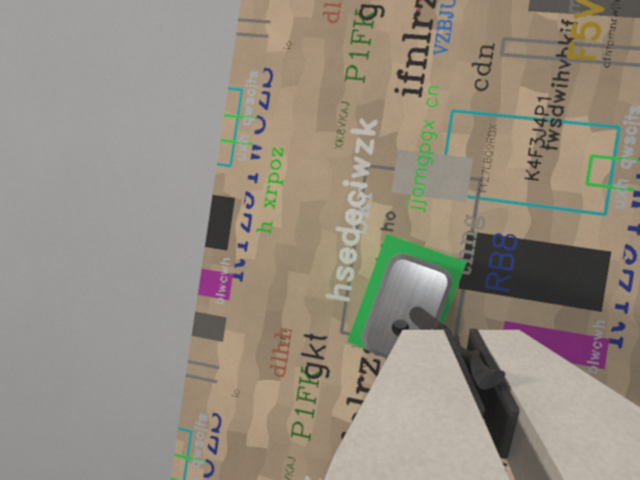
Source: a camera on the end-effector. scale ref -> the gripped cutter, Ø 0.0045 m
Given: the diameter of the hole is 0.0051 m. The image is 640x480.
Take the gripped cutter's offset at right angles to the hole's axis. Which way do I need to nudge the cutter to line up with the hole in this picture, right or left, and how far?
Left, 4 mm
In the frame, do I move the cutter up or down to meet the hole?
down
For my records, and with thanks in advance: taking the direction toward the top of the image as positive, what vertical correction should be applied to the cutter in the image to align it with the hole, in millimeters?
-5 mm
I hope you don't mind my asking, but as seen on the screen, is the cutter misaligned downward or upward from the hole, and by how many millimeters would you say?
Upward, 5 mm
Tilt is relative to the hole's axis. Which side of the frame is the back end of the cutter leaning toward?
Right
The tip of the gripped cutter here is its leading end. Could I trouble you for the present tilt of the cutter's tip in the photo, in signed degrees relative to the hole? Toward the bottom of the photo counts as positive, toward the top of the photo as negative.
-2°
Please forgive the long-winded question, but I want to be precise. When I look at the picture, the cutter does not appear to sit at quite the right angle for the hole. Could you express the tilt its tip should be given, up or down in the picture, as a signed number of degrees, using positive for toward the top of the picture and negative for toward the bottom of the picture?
-2°
